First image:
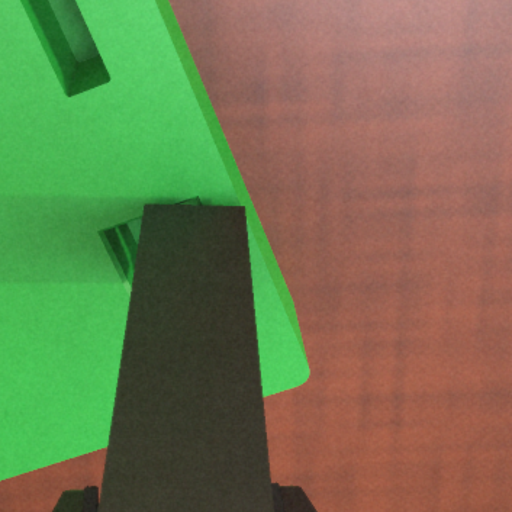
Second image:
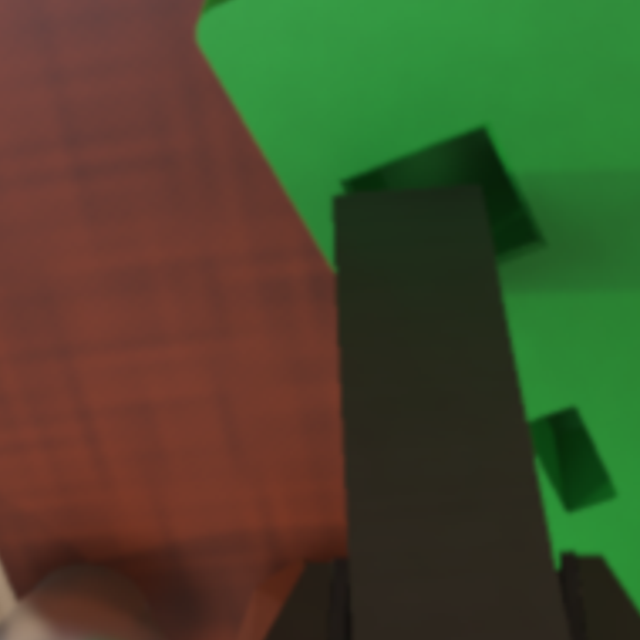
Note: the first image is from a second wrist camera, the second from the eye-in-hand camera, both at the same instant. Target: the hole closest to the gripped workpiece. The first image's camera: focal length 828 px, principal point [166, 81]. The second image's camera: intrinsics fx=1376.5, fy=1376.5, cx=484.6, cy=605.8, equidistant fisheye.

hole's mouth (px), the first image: [167, 257]
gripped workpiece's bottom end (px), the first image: [193, 249]
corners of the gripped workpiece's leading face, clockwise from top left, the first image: [144, 203], [245, 206], [242, 293], [144, 290]
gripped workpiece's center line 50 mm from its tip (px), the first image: [188, 450]
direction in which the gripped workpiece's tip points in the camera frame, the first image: [0.05, -0.33, 0.94]
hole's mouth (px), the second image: [445, 213]
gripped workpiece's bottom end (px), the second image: [408, 250]
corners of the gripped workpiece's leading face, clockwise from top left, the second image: [331, 194], [480, 184], [481, 303], [341, 313]
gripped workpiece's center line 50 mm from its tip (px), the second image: [441, 527]
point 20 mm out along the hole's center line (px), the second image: [452, 301]
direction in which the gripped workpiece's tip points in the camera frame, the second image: [-0.11, -0.75, 0.66]
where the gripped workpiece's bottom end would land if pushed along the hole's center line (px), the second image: [408, 238]
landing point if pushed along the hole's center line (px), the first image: [193, 241]
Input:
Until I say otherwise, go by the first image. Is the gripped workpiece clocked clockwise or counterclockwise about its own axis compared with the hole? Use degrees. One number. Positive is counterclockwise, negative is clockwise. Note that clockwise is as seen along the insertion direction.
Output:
-22
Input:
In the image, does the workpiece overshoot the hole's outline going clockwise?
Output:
Yes.
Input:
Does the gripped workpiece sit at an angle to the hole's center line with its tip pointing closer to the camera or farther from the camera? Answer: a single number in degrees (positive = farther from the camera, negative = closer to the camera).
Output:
1
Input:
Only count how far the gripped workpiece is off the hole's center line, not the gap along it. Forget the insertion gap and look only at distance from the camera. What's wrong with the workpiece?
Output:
Too close to the camera.
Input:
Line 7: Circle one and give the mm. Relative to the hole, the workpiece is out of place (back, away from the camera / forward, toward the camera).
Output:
Forward, toward the camera, 3.4 mm
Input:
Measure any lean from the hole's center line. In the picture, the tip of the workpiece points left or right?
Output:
right
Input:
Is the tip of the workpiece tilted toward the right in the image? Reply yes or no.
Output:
yes
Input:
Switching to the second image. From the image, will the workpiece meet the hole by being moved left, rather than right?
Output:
No
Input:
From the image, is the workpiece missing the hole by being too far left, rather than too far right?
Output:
Yes
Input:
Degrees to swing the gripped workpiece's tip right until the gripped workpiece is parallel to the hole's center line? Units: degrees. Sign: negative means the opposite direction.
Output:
3
